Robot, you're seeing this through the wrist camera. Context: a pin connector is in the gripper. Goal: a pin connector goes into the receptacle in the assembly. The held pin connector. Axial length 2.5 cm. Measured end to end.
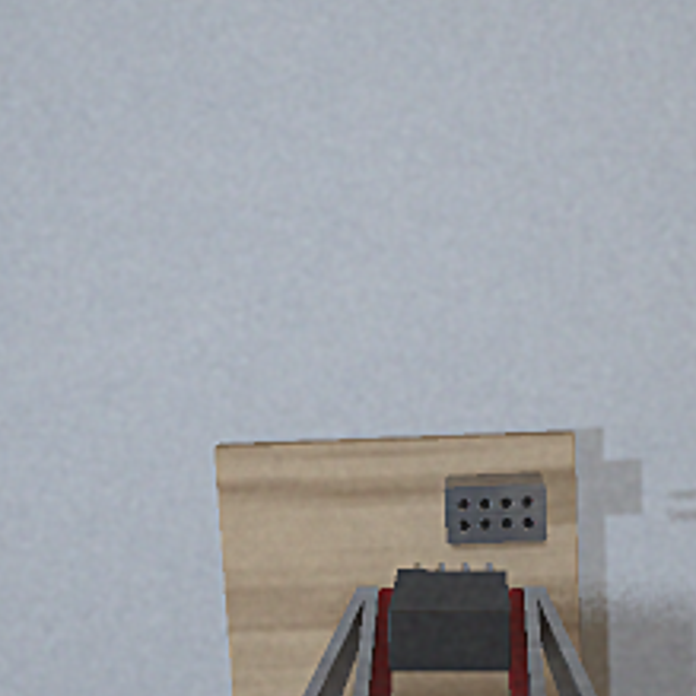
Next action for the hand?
Roll the pin connector 2 degrees anticlockwise, as seen from its back end. Move the pin connector 7 mm to the right and 5 mm nearer to the camera. Then slide it straight in.
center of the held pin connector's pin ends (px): [453, 578]
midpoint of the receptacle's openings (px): [495, 514]
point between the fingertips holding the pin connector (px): [451, 600]
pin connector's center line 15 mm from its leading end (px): [450, 614]
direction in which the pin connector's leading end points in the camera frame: [0.01, -0.13, 0.99]

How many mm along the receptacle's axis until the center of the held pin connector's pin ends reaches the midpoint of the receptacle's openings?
Unclear when looking along the axis: probably 8 to 26 mm. A side view would help.
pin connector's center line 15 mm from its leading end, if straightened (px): [450, 614]
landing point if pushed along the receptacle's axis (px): [455, 542]
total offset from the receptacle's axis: 8 mm
